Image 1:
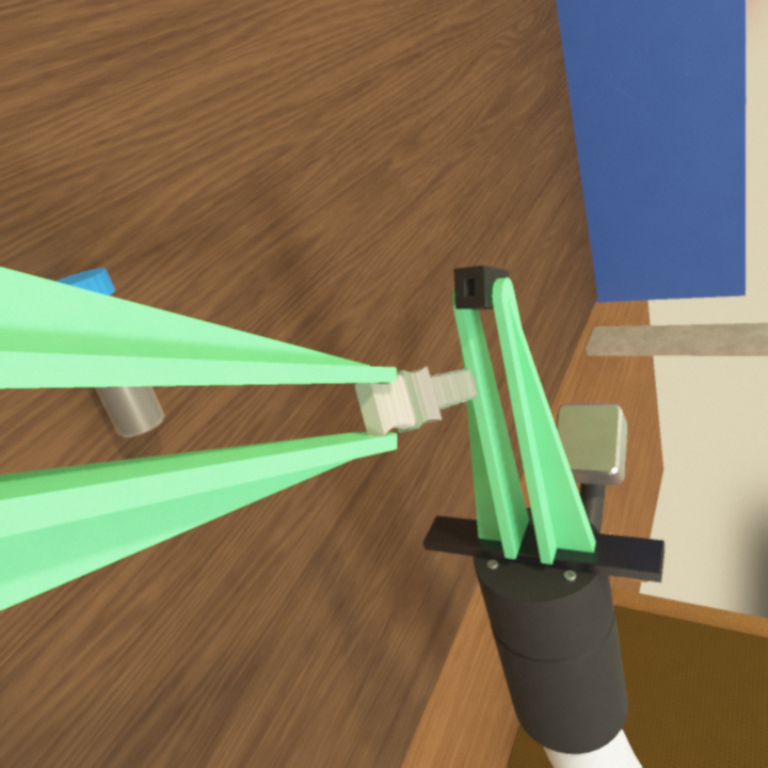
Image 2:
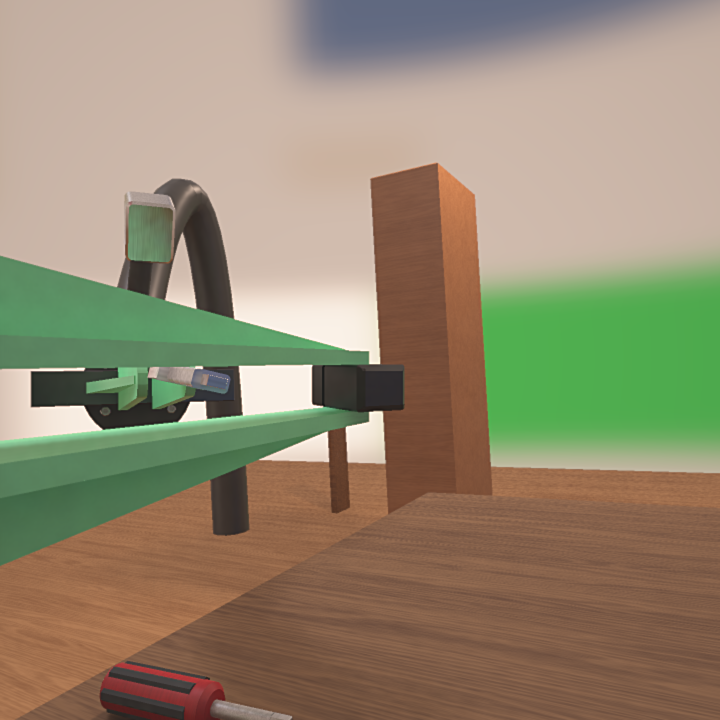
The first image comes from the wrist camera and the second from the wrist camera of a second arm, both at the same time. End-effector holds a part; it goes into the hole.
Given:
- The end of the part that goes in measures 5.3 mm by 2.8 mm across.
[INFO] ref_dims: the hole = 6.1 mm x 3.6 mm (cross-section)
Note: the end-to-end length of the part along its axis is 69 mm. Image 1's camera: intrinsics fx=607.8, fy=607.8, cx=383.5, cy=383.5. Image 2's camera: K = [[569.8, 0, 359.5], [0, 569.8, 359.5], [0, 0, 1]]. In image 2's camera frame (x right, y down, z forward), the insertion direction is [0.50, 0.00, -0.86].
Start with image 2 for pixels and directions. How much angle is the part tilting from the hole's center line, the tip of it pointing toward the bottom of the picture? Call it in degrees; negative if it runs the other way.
1
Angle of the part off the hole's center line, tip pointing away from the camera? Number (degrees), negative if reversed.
0
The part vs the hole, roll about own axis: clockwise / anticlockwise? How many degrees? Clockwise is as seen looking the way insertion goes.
Anticlockwise, 14°
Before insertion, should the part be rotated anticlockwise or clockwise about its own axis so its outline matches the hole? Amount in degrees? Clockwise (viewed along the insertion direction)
Clockwise, 14°
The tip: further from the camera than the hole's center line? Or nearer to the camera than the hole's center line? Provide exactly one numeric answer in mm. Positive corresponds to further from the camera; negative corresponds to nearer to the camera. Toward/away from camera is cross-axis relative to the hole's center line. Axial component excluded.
-32.0
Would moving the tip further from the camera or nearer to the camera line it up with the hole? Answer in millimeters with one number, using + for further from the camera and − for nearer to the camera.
32.0
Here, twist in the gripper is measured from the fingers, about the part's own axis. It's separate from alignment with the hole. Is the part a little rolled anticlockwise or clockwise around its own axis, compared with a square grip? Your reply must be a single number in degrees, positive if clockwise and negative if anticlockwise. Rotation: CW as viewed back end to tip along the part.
-14
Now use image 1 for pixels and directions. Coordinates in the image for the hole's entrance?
(469, 287)
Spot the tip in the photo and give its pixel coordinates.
(472, 382)
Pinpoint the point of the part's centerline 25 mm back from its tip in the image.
(443, 390)
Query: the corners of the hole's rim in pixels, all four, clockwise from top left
(464, 279), (474, 278), (475, 296), (465, 297)
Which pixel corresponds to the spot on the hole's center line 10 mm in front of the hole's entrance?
(458, 286)
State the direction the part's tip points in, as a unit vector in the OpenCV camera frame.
[0.48, -0.09, 0.87]
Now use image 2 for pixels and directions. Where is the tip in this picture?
(217, 382)
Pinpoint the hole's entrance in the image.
(333, 384)
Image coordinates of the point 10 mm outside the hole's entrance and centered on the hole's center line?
(317, 382)
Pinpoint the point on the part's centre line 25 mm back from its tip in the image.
(193, 377)
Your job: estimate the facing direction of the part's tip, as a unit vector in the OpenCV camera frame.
[0.50, 0.02, -0.86]
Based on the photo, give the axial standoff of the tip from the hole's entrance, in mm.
4.0 mm
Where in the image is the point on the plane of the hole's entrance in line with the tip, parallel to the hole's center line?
(221, 382)
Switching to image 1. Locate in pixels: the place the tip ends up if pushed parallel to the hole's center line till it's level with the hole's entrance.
(476, 381)
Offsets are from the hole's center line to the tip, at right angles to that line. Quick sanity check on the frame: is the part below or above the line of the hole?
Below
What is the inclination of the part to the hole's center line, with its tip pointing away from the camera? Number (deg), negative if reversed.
1
